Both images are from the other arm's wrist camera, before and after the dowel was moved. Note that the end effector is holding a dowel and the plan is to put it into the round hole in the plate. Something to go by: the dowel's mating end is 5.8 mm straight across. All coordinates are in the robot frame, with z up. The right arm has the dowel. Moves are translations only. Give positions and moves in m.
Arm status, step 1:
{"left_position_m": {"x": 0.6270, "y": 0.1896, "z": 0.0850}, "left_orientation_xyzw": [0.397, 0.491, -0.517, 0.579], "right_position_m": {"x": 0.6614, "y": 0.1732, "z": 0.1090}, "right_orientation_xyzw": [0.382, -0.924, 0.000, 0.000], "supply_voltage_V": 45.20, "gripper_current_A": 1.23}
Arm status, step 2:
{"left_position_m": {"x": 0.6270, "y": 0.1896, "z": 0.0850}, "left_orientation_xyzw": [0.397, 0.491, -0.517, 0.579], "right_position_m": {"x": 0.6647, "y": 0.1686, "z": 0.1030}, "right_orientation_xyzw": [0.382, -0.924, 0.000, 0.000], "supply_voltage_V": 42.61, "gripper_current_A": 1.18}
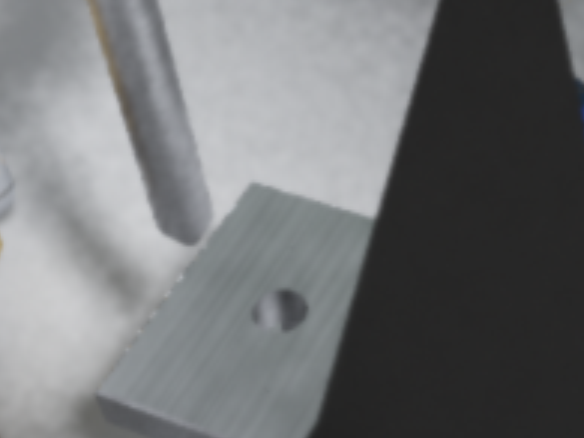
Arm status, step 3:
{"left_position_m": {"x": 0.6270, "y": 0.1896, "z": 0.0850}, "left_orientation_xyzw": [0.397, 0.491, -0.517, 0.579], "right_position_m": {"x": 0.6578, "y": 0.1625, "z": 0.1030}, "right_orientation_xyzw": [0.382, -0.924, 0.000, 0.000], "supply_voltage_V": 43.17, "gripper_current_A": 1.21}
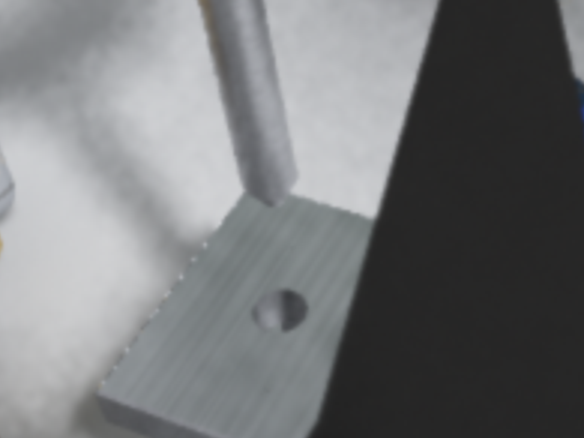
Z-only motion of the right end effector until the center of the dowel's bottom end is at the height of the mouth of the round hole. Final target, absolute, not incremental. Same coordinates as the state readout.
{"x": 0.6578, "y": 0.1625, "z": 0.0862}

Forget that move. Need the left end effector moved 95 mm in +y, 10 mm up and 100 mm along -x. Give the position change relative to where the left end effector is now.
{"x": -0.1000, "y": 0.0950, "z": 0.0100}

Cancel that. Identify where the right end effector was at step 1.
{"x": 0.6614, "y": 0.1732, "z": 0.1090}

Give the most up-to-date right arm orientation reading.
[0.382, -0.924, 0.000, 0.000]

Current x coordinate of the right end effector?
0.6578 m
